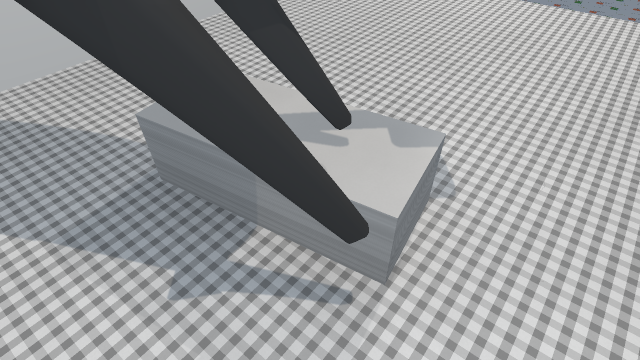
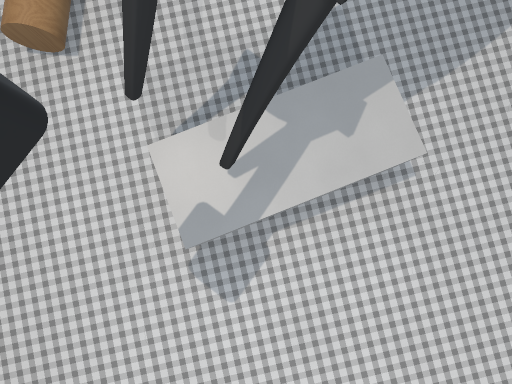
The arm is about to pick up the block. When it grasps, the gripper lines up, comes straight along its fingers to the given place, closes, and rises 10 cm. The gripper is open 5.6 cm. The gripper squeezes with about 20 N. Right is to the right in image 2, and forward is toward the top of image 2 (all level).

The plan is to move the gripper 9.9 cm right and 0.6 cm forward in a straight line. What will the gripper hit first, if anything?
Nothing
